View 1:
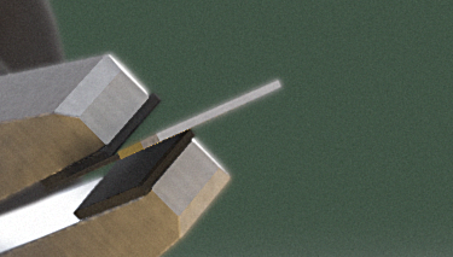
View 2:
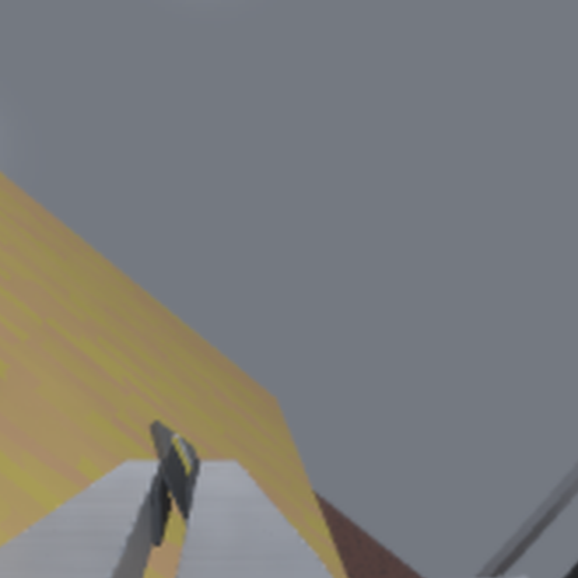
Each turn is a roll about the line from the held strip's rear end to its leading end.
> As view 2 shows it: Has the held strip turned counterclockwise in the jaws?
Yes
